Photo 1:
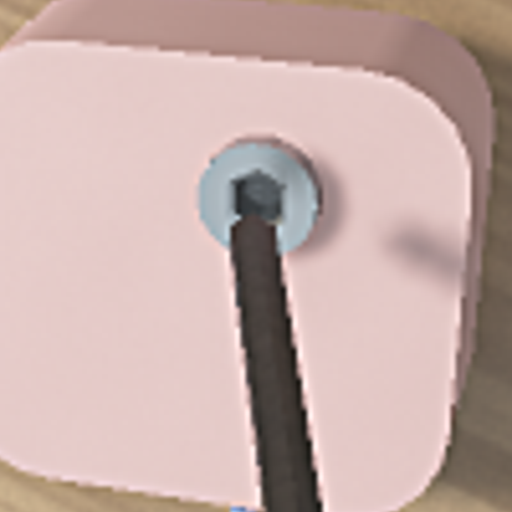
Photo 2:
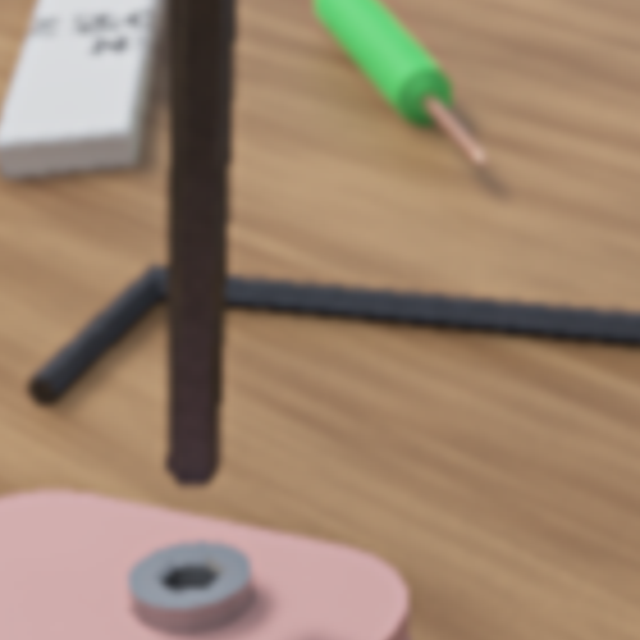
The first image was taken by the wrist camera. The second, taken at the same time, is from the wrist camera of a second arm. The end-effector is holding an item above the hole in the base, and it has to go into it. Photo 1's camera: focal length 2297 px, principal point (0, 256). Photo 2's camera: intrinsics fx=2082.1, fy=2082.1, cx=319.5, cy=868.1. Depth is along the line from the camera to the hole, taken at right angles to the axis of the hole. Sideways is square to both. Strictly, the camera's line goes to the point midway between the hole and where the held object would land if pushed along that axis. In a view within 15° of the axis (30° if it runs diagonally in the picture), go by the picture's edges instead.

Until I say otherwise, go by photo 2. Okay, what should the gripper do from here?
Swing the item's rear end 7° left and 17° away from the camera, pivoting on its tip. Move the item 1.4 mm left. Then guide it straight in.
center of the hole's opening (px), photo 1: (256, 202)
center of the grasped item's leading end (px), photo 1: (251, 234)
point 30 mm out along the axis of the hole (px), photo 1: (170, 346)
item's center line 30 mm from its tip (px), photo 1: (286, 469)
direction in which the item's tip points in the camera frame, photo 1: [0.02, -0.52, 0.86]
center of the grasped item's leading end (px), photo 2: (192, 472)
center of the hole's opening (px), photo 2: (189, 573)
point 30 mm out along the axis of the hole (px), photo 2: (129, 191)
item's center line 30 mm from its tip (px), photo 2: (200, 123)
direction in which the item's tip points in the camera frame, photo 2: [-0.07, 0.56, 0.82]
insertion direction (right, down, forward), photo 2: [0.10, 0.77, 0.63]
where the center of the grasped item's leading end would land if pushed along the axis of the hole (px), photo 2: (208, 572)
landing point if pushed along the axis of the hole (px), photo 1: (273, 197)
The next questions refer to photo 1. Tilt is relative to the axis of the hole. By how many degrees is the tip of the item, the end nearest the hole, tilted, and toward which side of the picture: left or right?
18° to the left
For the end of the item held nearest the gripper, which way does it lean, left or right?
right
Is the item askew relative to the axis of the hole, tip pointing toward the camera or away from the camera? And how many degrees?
toward, 2°
